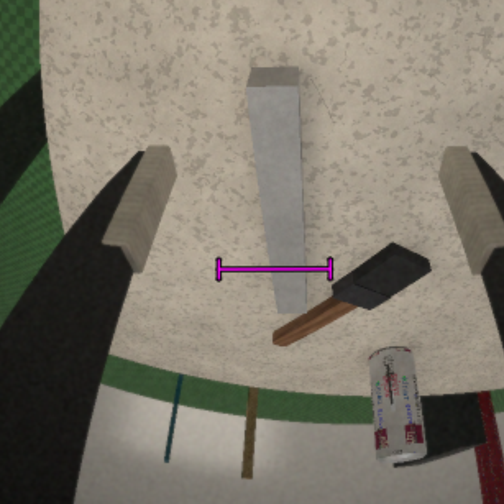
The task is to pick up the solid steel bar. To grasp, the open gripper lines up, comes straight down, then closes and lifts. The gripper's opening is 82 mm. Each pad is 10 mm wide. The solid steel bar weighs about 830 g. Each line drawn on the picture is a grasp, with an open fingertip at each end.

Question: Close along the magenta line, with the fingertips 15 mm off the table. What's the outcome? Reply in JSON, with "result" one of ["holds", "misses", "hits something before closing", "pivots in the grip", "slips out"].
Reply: {"result": "pivots in the grip"}
